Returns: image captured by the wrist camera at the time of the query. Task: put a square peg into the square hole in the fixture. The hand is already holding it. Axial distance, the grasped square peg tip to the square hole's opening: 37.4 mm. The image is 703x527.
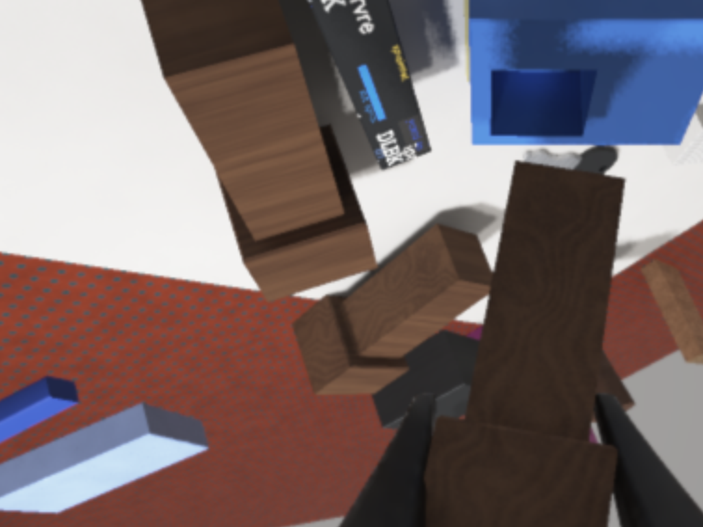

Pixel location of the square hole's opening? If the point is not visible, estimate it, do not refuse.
[540, 105]

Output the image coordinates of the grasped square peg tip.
[563, 199]

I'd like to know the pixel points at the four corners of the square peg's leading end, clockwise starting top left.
[514, 159], [626, 177], [606, 233], [510, 217]

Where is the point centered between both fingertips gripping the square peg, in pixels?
[514, 401]

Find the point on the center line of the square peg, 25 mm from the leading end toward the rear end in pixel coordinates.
[550, 277]

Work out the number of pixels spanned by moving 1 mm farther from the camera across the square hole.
2.1

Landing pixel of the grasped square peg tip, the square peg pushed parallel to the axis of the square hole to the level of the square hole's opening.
[559, 90]

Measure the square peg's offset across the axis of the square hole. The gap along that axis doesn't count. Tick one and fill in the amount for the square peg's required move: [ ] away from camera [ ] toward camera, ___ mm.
Away from camera, 6.1 mm

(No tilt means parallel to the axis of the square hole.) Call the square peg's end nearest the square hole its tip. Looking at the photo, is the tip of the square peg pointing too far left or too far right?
It's pointing too far right.

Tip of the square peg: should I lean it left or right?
Left.

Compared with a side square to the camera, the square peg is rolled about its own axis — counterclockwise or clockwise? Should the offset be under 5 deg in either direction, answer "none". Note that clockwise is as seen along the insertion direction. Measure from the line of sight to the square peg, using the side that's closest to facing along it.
none

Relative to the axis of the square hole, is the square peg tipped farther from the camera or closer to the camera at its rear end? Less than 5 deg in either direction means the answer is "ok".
ok
